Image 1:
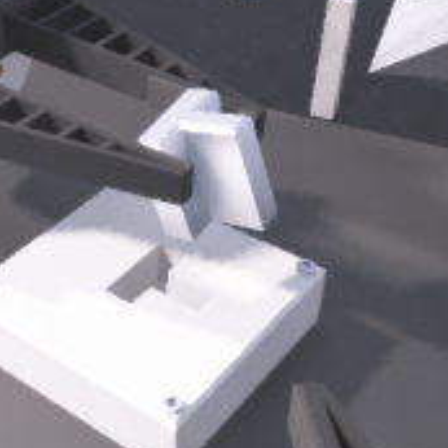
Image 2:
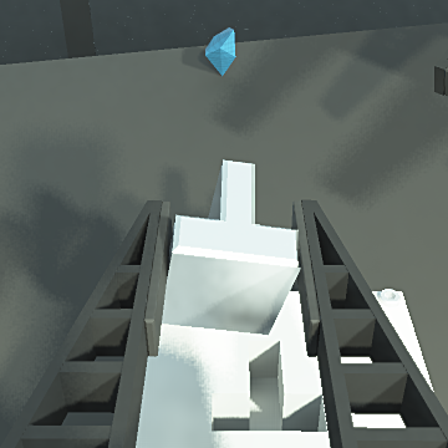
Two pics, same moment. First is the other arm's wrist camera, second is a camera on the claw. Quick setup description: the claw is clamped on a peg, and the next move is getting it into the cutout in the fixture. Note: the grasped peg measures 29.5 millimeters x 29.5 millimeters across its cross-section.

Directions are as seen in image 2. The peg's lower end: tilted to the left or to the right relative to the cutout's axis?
Left
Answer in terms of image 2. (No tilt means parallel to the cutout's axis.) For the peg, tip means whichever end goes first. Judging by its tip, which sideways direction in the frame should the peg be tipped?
Right
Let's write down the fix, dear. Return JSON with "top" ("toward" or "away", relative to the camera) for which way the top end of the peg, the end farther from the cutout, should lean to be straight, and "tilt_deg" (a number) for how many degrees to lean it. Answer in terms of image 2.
{"top": "away", "tilt_deg": 15}
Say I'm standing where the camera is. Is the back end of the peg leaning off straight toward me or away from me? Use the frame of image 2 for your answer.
Toward
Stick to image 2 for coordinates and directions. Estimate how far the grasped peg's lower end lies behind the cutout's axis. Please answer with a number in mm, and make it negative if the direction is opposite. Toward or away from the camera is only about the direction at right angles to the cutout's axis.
13.1
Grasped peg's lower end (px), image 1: (231, 216)
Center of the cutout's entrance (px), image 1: (168, 284)
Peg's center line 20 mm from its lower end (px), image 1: (214, 165)
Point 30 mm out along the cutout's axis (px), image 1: (170, 212)
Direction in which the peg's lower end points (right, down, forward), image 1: [0.35, 0.69, 0.63]
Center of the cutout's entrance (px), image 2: (266, 382)
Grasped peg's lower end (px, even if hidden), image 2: (215, 282)
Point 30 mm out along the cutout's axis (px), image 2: (269, 307)
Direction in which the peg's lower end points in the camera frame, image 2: [-0.16, 0.66, 0.73]
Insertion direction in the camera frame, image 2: [0.02, 0.85, 0.53]
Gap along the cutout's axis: 25.7 mm
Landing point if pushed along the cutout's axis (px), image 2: (216, 345)
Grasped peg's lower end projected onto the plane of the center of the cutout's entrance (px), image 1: (225, 278)
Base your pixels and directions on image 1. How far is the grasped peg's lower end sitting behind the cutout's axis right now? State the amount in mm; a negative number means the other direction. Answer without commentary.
4.8
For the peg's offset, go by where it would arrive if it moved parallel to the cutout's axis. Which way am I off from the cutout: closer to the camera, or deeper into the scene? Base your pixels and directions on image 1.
Deeper into the scene.
